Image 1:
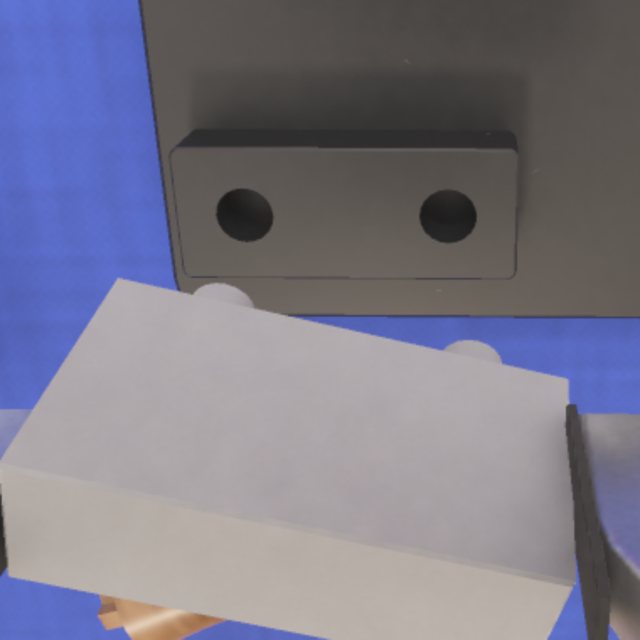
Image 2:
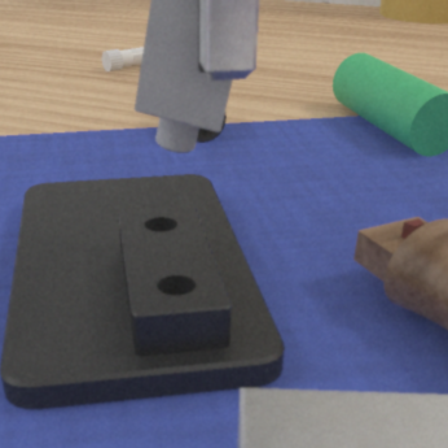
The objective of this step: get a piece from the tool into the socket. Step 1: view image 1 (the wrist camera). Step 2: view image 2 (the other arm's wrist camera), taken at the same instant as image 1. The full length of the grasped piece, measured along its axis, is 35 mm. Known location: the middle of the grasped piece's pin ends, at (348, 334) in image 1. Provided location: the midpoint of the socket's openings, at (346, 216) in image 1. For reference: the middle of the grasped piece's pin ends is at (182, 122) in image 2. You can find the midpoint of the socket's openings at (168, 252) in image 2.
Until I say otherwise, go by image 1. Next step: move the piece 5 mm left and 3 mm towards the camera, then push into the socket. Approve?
No. Tilt the piece's rear end 12 degrees towards the camera, pivoting on its leading end. Twist it 14 degrees counterclockwise, as seen from its rear end. Then make that move, and push it straight in.

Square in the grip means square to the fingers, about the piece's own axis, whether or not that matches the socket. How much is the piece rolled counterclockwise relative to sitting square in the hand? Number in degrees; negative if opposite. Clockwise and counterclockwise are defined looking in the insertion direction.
-14
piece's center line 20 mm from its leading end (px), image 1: (316, 455)
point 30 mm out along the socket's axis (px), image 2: (164, 127)
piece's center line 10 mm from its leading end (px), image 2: (192, 75)
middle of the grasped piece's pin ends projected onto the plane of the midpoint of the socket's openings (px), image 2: (184, 243)
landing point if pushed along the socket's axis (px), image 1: (374, 244)

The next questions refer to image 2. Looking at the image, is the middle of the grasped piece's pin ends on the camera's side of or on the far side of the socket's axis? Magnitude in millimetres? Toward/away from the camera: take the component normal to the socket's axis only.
5 mm to the far side

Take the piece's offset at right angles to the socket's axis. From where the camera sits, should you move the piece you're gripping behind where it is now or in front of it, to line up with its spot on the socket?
In front
